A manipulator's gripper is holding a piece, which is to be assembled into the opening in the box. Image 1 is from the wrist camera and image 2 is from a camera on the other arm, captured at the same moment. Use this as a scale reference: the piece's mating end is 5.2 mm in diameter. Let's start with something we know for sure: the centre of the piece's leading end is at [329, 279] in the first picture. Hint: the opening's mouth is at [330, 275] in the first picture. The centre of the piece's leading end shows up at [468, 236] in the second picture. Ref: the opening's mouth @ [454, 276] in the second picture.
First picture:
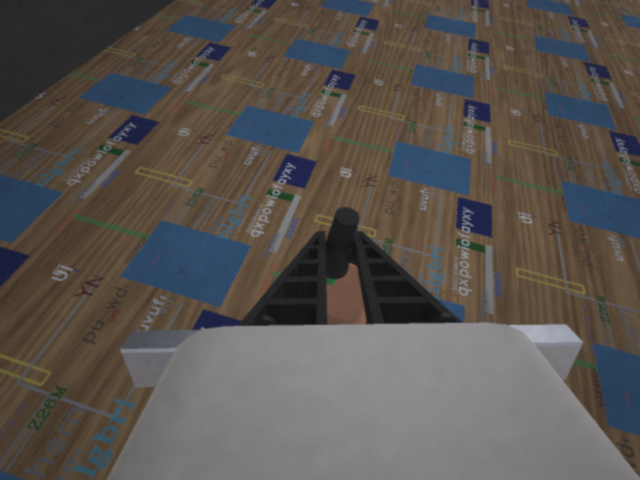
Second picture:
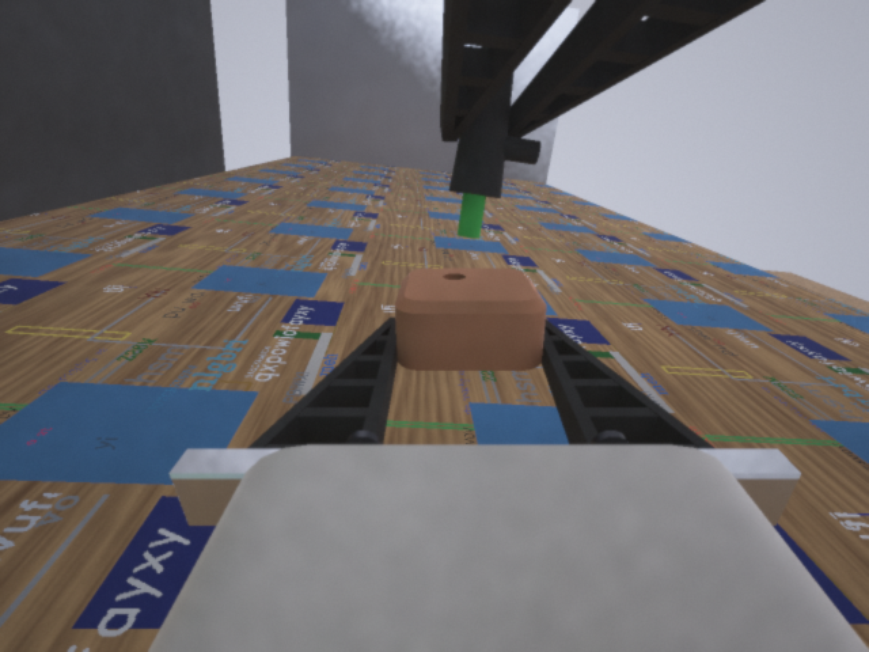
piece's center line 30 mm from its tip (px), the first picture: [343, 230]
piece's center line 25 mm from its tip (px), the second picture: [486, 118]
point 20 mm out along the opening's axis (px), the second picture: [454, 195]
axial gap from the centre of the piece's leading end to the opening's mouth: 11.9 mm
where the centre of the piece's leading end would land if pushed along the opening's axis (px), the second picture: [467, 286]
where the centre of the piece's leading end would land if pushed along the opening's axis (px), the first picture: [330, 293]

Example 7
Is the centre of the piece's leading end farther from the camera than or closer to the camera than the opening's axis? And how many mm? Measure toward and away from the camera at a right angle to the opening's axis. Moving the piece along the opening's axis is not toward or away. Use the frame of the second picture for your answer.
closer, 8.6 mm

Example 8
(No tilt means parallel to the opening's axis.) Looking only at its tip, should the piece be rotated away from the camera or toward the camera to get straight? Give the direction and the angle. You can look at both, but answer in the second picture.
Away from the camera, 7°

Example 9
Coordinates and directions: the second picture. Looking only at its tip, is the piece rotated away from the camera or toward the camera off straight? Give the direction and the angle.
Toward the camera, 7°

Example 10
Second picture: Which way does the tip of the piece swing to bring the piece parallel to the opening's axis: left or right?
right

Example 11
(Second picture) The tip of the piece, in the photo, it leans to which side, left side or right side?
left
